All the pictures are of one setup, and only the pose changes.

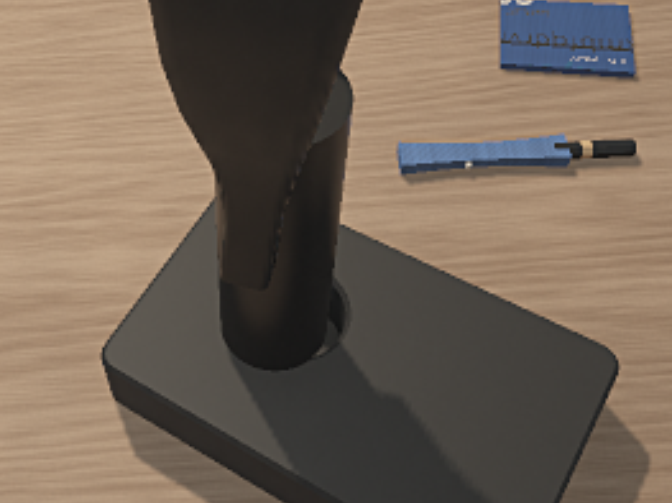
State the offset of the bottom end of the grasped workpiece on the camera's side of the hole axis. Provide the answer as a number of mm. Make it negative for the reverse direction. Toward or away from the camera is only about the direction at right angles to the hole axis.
5.1
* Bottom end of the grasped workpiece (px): (273, 324)
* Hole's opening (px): (292, 310)
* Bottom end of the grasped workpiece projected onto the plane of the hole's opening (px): (273, 331)
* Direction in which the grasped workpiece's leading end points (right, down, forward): [0.10, 0.62, 0.78]
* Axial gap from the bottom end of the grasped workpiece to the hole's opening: 3.0 mm

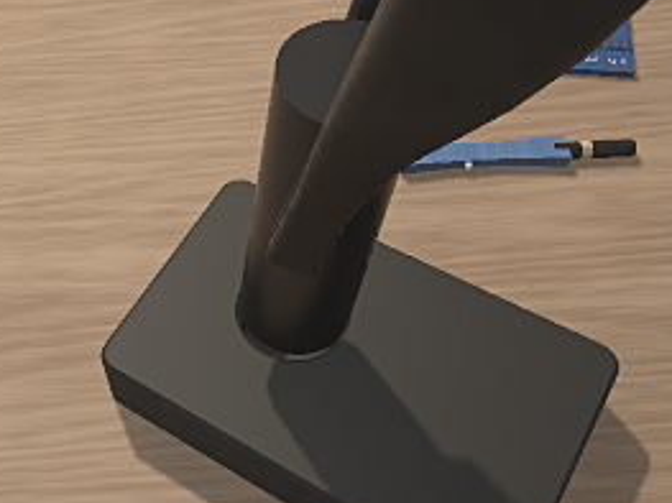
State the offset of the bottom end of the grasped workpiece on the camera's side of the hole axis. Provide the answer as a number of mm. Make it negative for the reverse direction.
5.9
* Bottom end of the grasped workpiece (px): (294, 305)
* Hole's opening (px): (292, 310)
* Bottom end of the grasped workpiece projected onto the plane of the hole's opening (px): (292, 336)
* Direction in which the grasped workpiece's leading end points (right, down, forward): [0.02, 0.58, 0.81]
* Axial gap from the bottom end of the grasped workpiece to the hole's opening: 12.8 mm

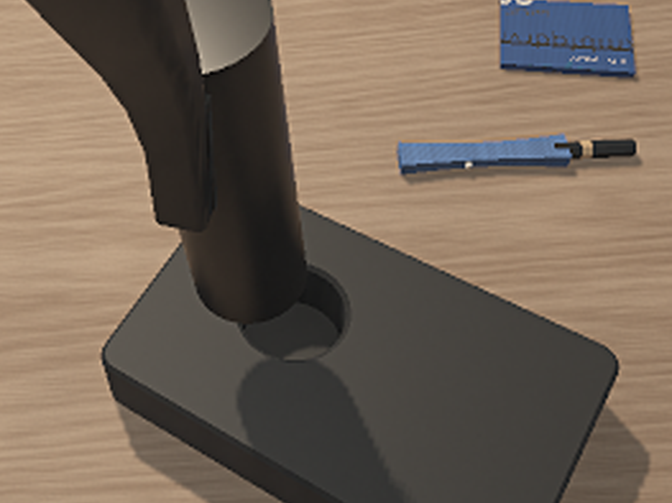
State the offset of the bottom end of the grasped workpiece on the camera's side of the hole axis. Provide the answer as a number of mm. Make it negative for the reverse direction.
4.2
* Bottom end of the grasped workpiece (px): (250, 274)
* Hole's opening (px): (292, 310)
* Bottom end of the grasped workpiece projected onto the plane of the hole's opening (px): (251, 327)
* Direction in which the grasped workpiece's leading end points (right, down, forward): [0.21, 0.59, 0.78]
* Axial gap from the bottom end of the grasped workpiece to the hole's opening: 20.9 mm

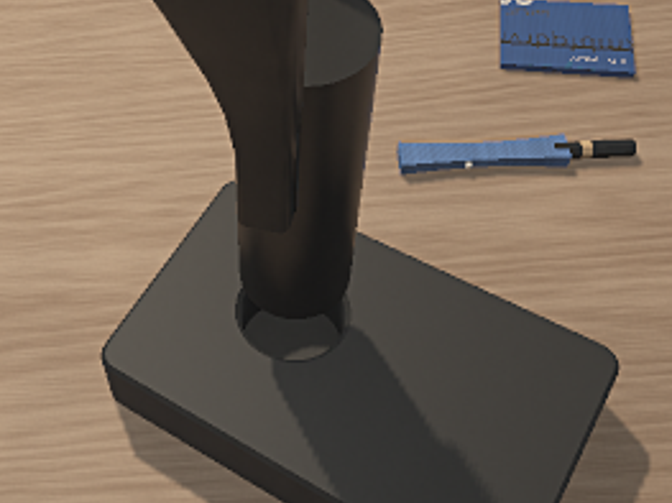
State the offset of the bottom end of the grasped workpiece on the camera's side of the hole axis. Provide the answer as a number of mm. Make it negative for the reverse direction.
0.0
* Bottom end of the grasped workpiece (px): (294, 271)
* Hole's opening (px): (292, 310)
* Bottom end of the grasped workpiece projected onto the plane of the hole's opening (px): (292, 310)
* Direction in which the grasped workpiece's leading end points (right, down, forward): [0.12, 0.58, 0.81]
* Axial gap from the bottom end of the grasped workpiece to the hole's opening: 15.6 mm

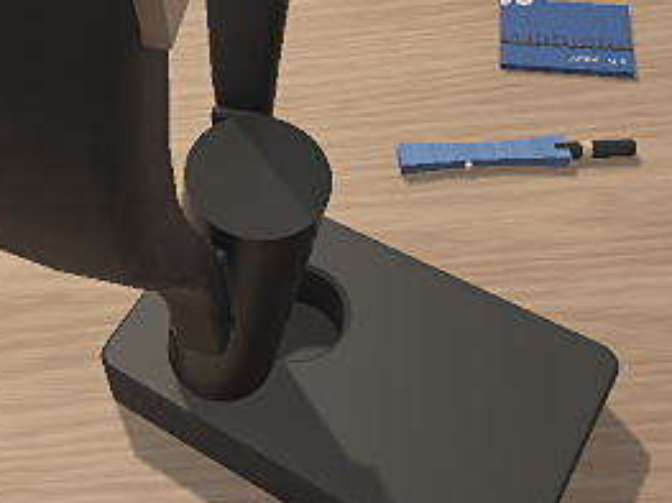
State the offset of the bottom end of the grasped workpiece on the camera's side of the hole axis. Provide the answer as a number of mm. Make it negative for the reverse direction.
10.9
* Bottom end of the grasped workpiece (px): (220, 351)
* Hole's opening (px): (292, 310)
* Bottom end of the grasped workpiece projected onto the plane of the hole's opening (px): (221, 358)
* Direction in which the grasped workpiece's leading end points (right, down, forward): [0.00, 0.51, 0.86]
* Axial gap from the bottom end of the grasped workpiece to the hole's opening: 3.2 mm

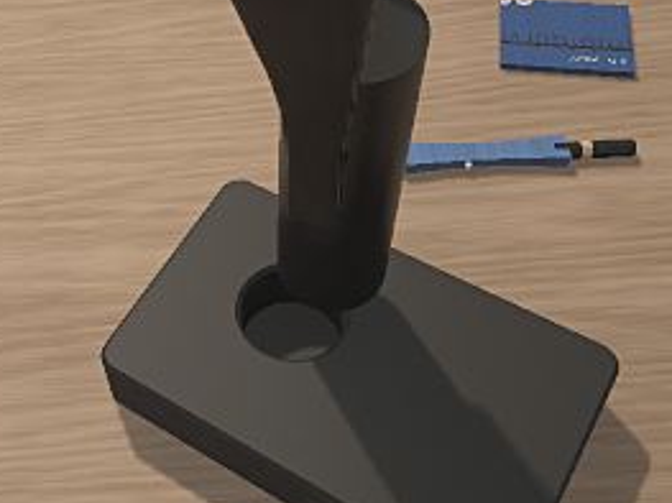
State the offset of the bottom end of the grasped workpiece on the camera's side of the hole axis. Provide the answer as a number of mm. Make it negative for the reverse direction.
-4.7
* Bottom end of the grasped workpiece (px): (331, 264)
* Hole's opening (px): (292, 310)
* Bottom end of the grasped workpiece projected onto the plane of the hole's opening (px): (328, 293)
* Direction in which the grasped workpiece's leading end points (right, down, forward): [0.12, 0.58, 0.81]
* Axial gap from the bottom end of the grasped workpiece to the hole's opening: 11.4 mm

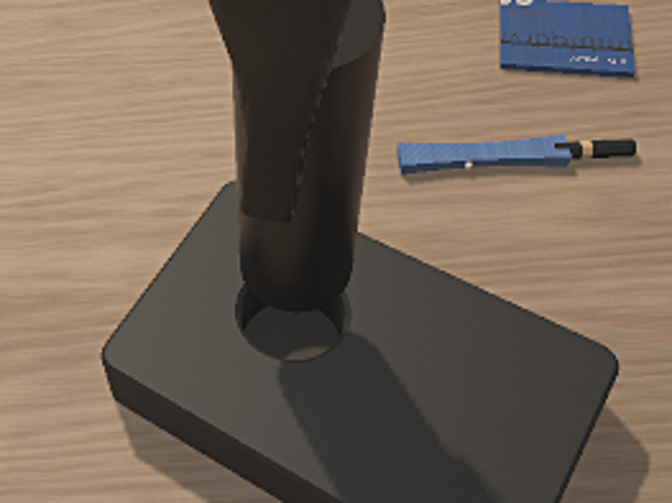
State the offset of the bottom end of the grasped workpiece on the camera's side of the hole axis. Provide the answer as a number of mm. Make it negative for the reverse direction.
0.0
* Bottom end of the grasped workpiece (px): (295, 263)
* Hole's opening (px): (292, 310)
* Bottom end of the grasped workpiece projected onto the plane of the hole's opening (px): (293, 310)
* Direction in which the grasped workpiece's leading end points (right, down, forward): [0.12, 0.58, 0.81]
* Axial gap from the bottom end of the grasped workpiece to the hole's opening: 18.3 mm

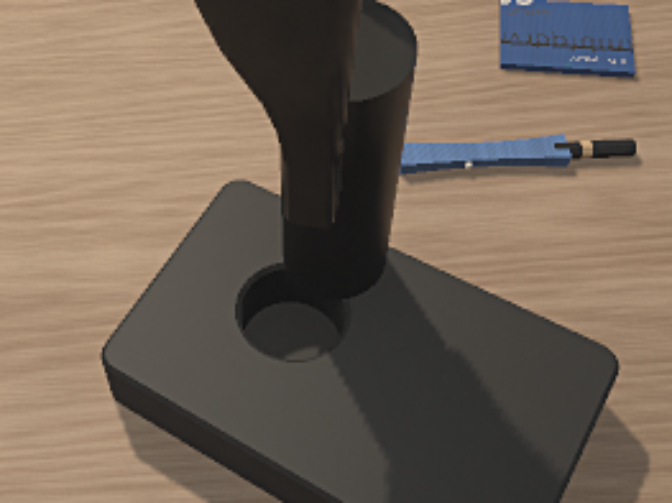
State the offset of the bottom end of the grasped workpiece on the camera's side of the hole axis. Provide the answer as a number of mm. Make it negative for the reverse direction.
-12.2
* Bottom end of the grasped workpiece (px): (334, 254)
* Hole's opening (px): (292, 310)
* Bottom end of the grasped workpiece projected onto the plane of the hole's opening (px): (333, 263)
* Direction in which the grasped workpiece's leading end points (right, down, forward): [0.15, 0.53, 0.83]
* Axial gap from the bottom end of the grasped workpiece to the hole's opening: 3.6 mm
